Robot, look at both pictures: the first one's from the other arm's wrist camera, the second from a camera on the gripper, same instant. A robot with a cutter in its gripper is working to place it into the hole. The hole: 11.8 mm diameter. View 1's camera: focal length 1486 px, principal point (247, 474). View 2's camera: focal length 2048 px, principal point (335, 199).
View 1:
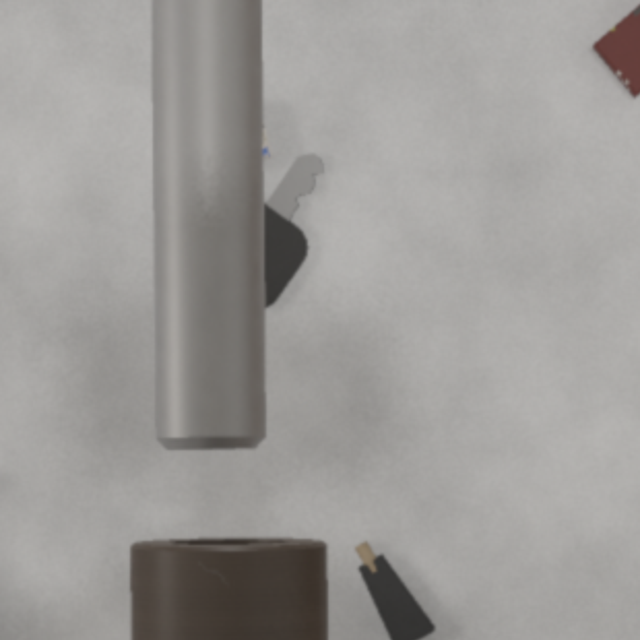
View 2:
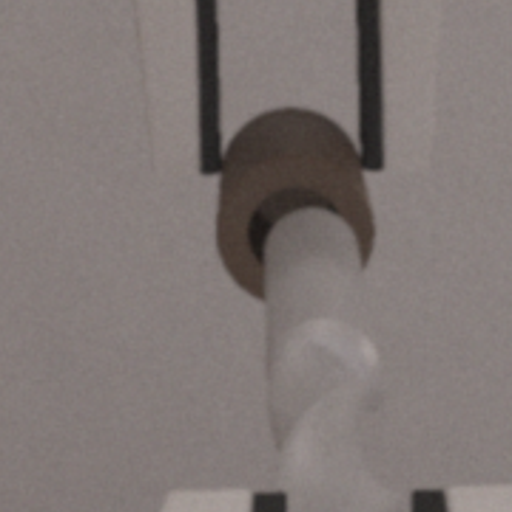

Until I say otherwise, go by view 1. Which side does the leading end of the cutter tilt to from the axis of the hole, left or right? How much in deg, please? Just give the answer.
0 degrees
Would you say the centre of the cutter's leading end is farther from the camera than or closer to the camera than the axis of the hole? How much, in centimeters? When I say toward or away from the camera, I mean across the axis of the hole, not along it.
0.0 cm
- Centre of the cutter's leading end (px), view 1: (210, 449)
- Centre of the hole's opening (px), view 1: (228, 541)
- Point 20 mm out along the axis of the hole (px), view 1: (226, 342)
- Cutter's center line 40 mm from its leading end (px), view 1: (207, 49)
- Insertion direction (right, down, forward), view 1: [0.01, 1.00, 0.00]
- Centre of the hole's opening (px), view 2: (295, 233)
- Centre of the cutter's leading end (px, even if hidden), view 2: (311, 250)
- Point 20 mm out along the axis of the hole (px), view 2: (298, 275)
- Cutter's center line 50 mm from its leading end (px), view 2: (324, 381)
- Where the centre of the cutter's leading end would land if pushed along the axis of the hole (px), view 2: (309, 232)
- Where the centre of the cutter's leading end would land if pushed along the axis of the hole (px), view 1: (211, 542)
